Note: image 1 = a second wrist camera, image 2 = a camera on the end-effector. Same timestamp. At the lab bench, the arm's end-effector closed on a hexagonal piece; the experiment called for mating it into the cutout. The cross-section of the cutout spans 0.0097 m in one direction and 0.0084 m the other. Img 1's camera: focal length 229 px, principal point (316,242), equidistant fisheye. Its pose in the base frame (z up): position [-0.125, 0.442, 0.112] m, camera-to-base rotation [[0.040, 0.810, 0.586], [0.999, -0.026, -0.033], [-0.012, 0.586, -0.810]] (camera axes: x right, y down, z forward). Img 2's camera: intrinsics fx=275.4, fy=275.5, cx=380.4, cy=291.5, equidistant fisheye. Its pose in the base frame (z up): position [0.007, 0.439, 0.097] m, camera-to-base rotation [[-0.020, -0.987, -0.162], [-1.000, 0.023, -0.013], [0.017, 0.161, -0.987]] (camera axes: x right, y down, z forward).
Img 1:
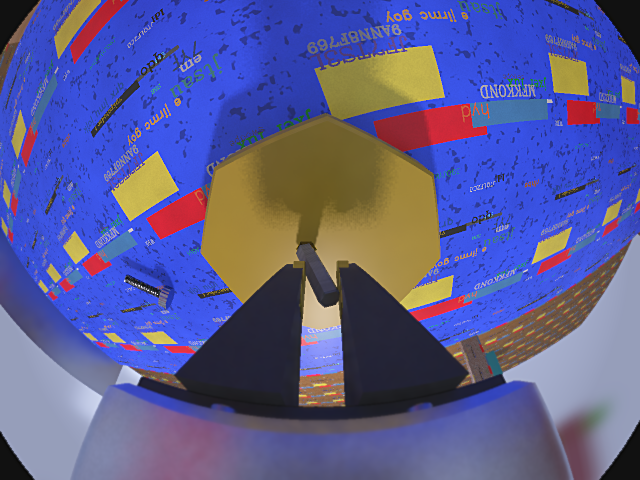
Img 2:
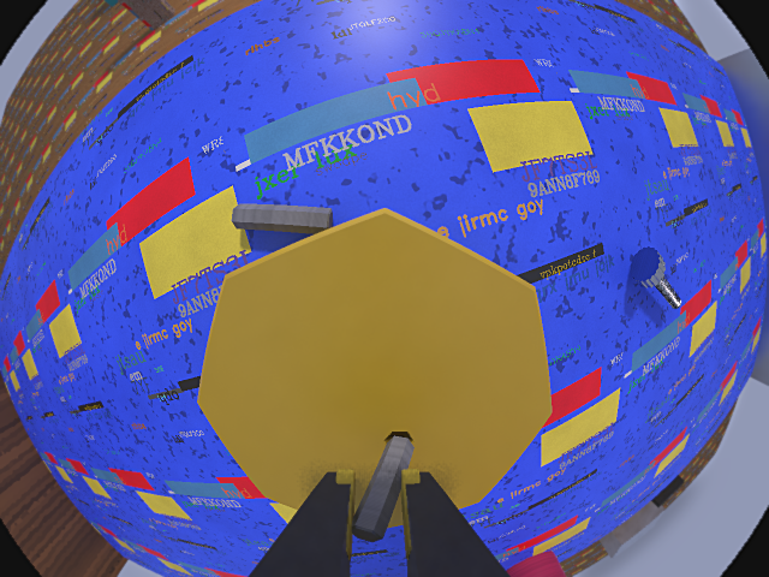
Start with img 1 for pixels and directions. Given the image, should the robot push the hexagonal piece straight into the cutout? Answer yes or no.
No. Tilt the hexagonal piece's tail end 18° to the left and 8° away from the viewer, pivoting on its tip. Turn it 2° clockwise, as seen from its tail end. Move the hexagonal piece 1 mm to the right. Then push it straight in.
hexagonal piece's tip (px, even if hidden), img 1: (304,250)
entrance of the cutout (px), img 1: (306,249)
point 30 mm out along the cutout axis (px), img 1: (302,295)
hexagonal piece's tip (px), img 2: (401,444)
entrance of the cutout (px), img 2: (398,441)
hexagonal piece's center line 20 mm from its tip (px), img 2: (383,490)
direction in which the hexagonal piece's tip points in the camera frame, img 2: [0.30, -0.26, 0.92]
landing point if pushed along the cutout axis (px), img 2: (400,441)
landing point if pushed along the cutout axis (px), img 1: (305,249)
